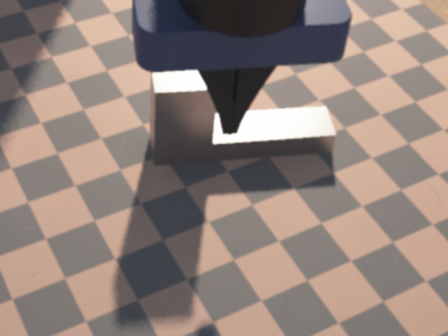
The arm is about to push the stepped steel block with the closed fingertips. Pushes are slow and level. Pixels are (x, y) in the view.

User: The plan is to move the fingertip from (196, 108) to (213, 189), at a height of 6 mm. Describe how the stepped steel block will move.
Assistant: It slides, and turns counterclockwise by about 40° (seen from above).
